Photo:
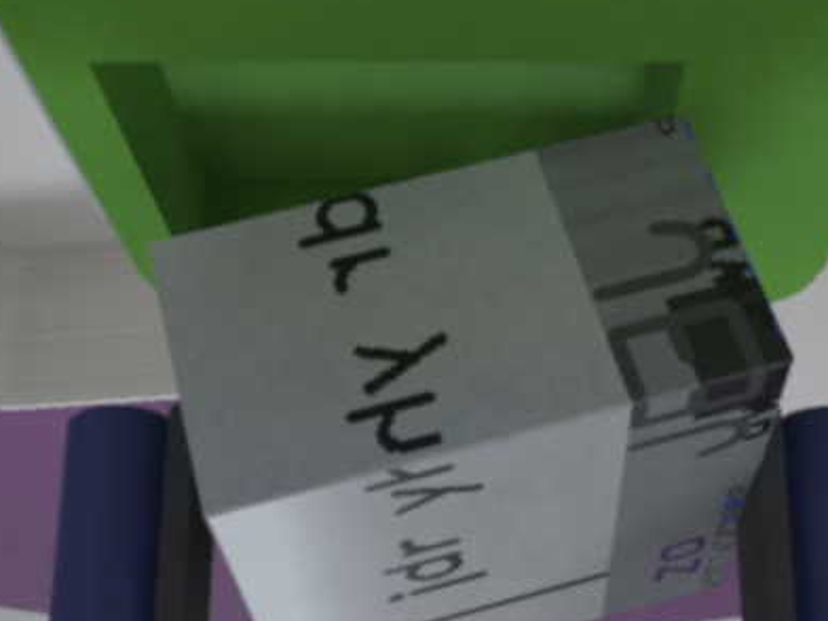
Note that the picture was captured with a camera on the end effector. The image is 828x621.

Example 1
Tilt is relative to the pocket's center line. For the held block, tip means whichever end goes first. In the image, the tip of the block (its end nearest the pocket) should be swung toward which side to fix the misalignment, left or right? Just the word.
right

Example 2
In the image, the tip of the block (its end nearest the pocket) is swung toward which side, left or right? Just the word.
left

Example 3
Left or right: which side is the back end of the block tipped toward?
Right

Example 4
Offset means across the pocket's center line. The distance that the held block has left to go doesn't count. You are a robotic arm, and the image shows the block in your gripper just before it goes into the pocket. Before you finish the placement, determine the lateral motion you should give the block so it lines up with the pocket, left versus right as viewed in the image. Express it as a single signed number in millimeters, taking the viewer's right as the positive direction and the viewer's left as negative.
-3 mm

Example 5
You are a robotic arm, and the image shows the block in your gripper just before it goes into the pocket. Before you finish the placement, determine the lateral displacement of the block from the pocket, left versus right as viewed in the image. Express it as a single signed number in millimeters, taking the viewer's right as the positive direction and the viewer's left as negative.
+3 mm

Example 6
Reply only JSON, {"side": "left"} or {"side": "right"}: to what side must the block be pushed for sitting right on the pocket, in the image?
{"side": "left"}

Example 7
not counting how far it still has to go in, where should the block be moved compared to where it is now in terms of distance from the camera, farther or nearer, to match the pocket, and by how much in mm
nearer, 4 mm

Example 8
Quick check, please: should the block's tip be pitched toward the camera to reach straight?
Yes

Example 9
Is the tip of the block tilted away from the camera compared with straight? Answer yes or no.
yes

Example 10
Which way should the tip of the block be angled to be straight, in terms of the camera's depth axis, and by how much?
Toward the camera, 12°
